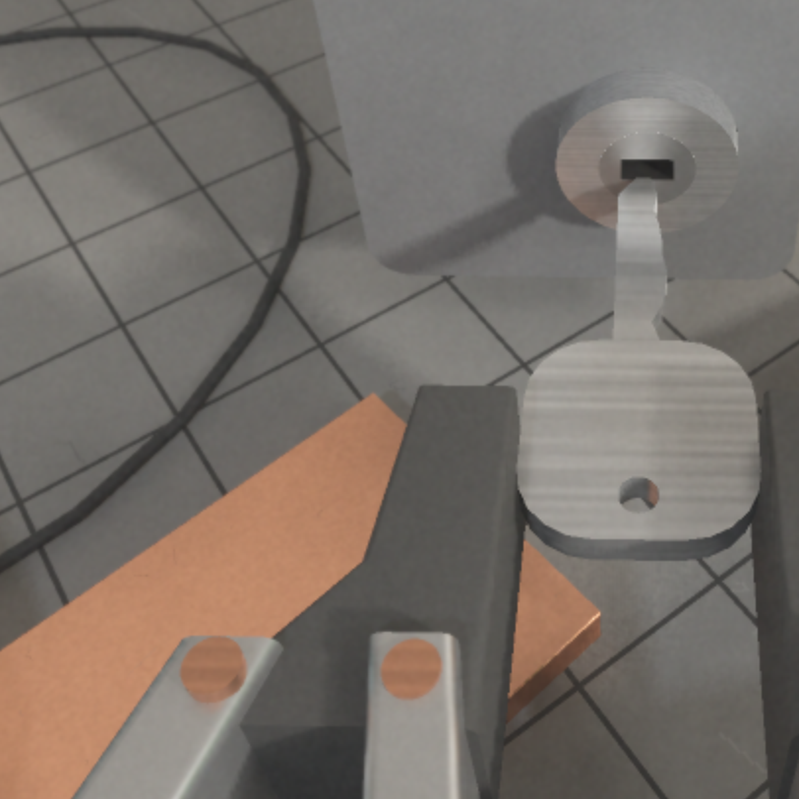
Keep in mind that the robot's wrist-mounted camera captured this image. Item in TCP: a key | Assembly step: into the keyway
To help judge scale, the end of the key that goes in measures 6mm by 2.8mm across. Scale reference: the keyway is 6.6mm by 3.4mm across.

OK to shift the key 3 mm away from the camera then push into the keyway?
No. That move goes the wrong way. Shift the key 3 mm towards the camera. Then push it straight in.

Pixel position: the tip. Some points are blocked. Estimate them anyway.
(643, 186)

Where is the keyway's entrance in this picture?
(647, 169)

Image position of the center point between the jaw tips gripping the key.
(639, 450)

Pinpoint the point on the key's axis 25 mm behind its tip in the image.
(640, 341)

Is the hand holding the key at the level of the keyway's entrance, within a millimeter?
yes

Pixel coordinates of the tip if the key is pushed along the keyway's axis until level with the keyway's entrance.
(643, 185)

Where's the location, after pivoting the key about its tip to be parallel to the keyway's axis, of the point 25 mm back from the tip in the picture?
(640, 341)
